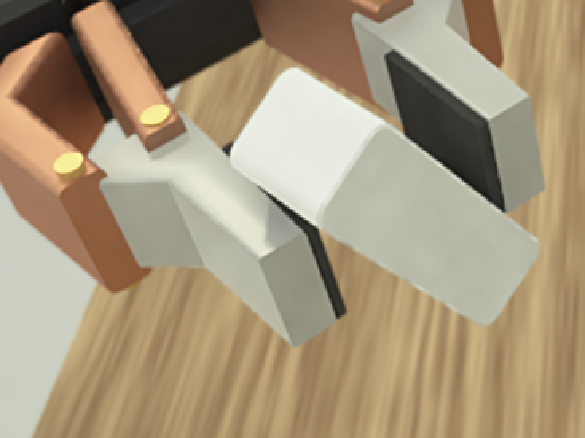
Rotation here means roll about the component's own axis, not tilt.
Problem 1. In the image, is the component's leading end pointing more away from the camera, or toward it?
Toward

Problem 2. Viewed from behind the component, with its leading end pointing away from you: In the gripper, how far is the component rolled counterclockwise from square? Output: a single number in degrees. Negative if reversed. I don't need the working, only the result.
-28.3

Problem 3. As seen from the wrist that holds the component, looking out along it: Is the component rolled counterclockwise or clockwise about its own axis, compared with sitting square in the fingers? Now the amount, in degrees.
28.3 degrees clockwise

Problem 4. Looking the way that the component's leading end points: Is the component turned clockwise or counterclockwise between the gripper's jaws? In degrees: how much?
28.3 degrees clockwise

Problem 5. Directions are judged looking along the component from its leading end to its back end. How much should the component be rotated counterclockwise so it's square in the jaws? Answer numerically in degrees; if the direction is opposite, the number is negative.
-28.3
